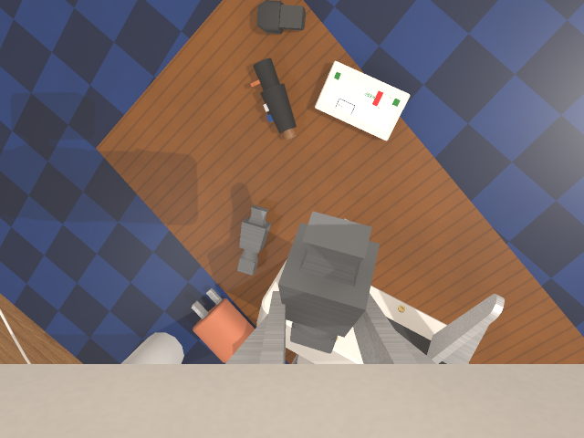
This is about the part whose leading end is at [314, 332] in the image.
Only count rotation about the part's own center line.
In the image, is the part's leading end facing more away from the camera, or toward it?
Away
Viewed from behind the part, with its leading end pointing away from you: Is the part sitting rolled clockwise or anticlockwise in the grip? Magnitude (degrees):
17 deg clockwise
